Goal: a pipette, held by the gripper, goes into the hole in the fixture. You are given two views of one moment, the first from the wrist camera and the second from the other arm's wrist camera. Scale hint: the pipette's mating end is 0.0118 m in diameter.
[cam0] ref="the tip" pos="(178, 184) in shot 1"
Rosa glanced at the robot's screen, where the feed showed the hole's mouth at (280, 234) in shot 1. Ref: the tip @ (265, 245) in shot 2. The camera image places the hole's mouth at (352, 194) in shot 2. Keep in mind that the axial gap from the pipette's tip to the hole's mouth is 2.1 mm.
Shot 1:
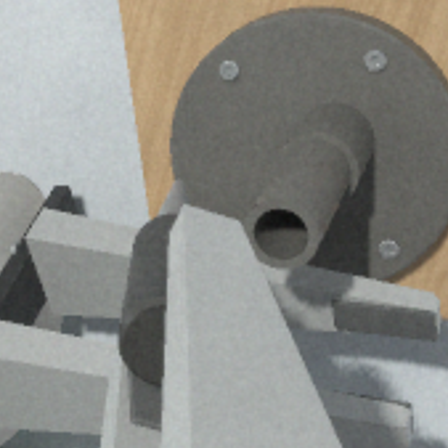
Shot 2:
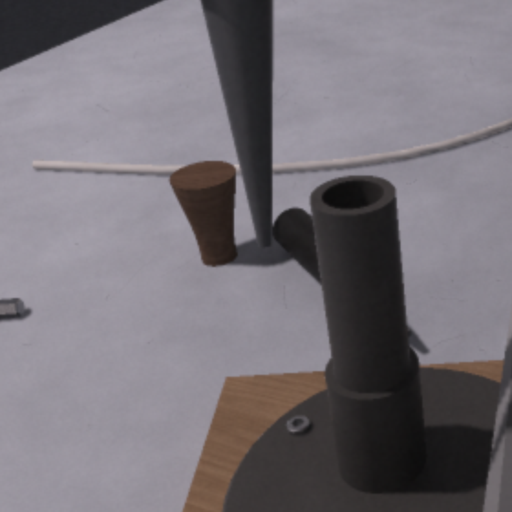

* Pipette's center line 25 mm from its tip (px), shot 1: (175, 220)
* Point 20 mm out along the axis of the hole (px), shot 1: (260, 269)
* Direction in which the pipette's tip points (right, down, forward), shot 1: [0.11, -0.33, 0.94]
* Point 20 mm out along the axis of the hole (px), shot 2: (342, 101)
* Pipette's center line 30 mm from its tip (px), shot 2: (245, 74)
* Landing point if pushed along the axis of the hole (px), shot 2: (266, 255)
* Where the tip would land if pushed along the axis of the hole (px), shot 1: (181, 181)
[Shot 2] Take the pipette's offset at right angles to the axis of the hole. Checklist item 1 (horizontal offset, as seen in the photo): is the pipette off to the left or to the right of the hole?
Left
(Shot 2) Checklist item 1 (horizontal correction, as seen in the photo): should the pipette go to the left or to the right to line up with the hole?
Right
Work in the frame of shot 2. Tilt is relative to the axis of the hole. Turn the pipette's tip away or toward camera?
away
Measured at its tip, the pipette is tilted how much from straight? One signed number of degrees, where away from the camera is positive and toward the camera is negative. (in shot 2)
-15°
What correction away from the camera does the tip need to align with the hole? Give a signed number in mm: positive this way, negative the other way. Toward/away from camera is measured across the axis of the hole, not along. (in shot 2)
18.9
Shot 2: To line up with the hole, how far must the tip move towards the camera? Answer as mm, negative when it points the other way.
-18.9
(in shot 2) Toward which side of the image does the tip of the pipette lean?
Left
